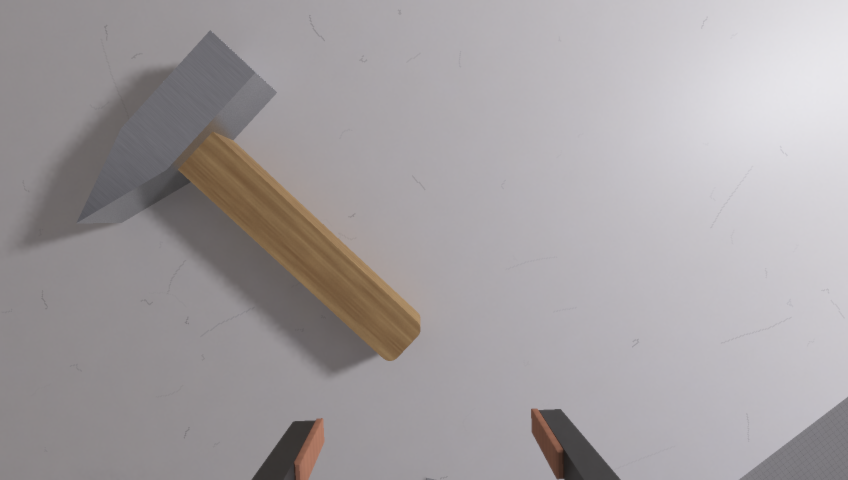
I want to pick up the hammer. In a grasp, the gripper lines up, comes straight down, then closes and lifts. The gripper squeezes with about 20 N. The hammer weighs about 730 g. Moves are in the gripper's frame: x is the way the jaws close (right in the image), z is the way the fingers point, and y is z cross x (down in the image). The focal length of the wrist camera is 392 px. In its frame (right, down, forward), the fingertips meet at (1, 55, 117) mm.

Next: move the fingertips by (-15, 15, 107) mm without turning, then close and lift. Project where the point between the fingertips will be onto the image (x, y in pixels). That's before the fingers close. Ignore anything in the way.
(399, 354)

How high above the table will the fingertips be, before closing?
11 mm

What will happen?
A finger catches its edge, and pushes it aside.

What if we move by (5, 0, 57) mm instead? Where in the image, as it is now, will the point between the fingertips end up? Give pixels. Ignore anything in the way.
(435, 357)

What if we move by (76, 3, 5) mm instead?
(669, 414)
